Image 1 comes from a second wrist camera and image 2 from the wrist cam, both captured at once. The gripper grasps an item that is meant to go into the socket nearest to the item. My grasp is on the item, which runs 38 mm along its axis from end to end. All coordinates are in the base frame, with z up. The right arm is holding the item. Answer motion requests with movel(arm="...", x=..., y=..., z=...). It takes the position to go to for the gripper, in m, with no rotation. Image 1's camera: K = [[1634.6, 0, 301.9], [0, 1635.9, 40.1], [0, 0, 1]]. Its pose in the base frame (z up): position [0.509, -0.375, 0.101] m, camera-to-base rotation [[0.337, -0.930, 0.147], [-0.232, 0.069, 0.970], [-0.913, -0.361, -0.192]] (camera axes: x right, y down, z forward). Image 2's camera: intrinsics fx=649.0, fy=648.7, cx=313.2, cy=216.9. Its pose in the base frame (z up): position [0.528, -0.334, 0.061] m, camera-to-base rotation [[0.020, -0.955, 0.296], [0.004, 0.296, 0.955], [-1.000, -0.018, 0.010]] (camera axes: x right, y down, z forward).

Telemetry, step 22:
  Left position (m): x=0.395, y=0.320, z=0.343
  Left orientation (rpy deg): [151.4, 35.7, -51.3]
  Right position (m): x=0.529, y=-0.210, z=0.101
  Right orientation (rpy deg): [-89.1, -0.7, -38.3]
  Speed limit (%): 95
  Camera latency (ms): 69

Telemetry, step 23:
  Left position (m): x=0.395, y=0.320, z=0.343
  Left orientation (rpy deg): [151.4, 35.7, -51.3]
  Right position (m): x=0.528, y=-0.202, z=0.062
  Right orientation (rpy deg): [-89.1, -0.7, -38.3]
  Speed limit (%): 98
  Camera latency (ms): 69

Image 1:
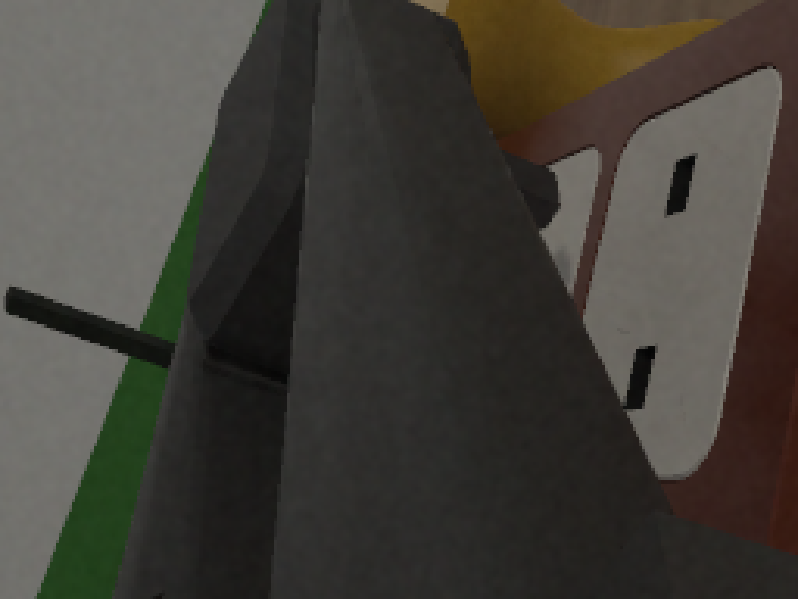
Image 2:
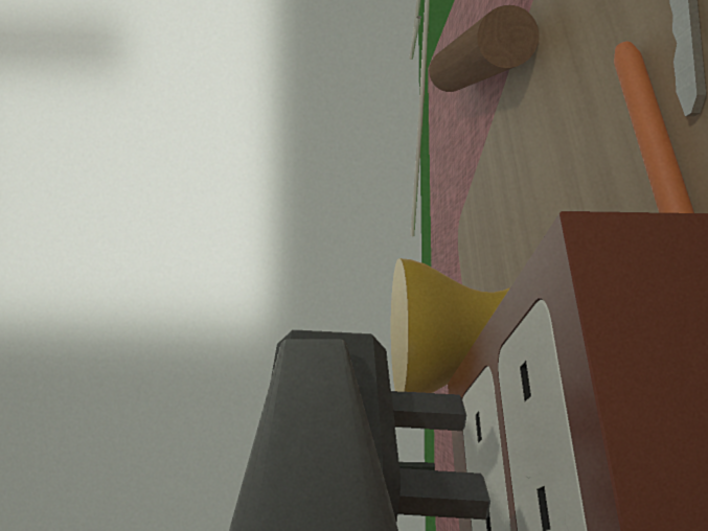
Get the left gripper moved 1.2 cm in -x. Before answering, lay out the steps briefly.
Now at x=0.395, y=0.320, z=0.343
Move by x=-0.012, y=0.000, z=0.000
x: 0.395 - 0.012 = 0.383
y: 0.320 + 0.000 = 0.320
z: 0.343 + 0.000 = 0.343
=> movel(arm="left", x=0.383, y=0.320, z=0.343)
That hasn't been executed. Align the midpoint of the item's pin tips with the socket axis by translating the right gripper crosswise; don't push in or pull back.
movel(arm="right", x=0.530, y=-0.205, z=0.062)
